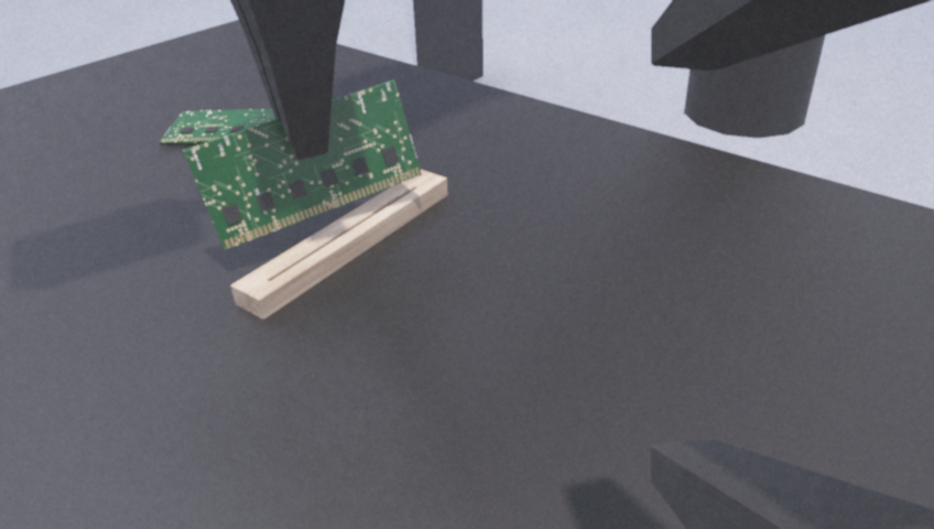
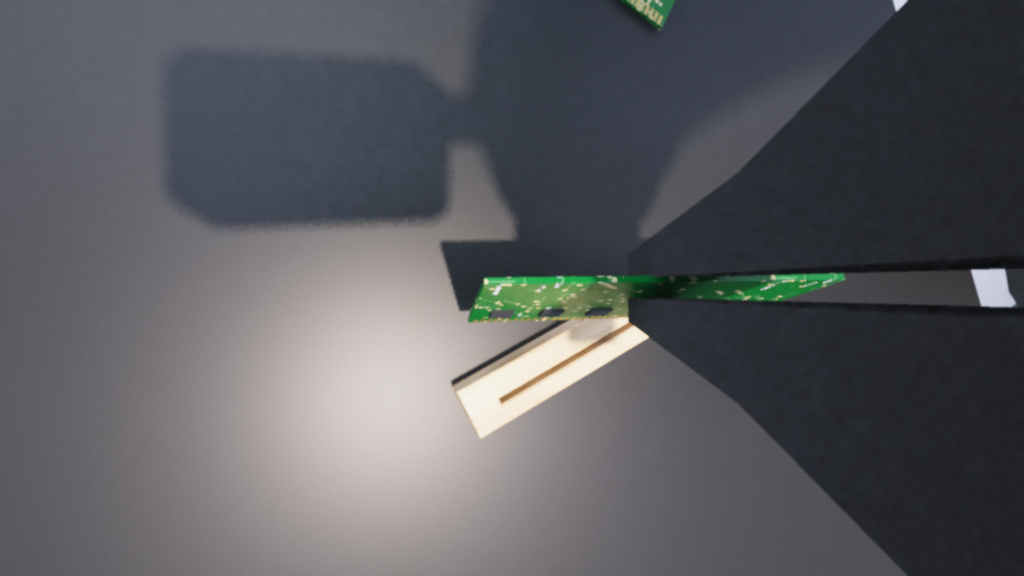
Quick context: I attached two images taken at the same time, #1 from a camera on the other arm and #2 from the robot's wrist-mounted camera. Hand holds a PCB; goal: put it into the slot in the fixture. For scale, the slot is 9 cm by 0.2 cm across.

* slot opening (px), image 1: (348, 228)
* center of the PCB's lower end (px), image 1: (327, 210)
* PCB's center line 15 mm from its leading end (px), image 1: (315, 177)
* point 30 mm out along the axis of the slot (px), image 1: (340, 165)
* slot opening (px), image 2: (616, 333)
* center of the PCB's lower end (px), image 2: (610, 316)
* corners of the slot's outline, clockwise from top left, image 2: (504, 396), (712, 273), (714, 278), (507, 401)
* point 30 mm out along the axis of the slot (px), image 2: (671, 343)
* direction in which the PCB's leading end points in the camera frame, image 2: [-0.17, 0.26, 0.95]
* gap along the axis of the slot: 7.5 mm
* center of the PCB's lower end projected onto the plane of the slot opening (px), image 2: (599, 314)
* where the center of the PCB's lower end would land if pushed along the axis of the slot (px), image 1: (329, 225)
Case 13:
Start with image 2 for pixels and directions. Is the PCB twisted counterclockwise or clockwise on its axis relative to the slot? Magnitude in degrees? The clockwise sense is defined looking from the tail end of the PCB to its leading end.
27° clockwise
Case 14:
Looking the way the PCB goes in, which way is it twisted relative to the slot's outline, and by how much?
Clockwise, 27°
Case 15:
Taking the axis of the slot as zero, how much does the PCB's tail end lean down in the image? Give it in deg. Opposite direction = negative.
-14
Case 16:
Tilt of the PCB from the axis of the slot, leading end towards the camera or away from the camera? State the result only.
away
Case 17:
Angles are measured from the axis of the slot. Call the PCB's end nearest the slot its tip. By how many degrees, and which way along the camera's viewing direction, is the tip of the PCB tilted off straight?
9° away from the camera
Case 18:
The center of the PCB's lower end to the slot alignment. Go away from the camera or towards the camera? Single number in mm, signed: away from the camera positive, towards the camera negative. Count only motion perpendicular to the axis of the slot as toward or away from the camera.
+7.4
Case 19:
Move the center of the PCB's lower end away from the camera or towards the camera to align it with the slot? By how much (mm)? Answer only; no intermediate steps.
7.4 mm away
